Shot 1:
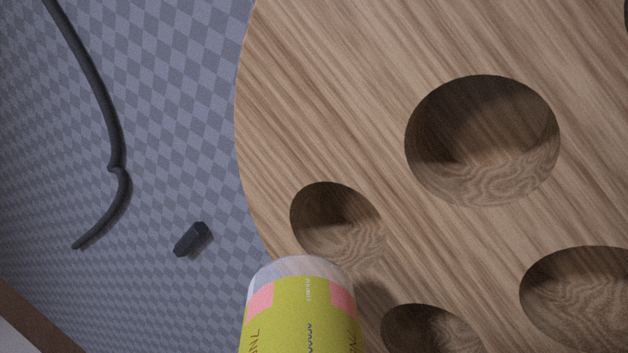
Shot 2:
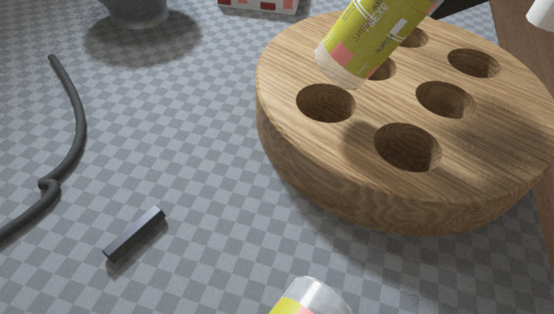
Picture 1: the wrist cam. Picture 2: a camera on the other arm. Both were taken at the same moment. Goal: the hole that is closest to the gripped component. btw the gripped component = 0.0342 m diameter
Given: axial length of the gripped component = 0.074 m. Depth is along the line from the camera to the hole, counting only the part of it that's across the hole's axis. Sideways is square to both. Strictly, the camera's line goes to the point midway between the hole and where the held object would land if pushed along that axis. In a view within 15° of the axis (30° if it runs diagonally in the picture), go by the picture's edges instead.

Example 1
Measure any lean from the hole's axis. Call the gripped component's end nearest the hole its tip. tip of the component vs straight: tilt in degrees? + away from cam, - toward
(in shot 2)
-9°
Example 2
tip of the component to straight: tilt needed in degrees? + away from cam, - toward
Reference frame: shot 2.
+9°
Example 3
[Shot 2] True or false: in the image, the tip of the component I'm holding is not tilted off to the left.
False
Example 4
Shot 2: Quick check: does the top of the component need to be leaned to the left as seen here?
Yes.
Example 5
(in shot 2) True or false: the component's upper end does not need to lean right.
true
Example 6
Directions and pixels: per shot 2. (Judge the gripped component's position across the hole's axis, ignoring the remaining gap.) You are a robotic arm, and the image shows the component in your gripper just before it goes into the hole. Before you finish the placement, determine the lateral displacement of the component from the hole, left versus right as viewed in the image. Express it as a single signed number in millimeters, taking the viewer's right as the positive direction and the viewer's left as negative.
+2.2 mm
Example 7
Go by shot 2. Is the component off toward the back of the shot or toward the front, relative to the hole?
Toward the front
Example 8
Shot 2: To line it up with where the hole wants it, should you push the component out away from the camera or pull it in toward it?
Push out
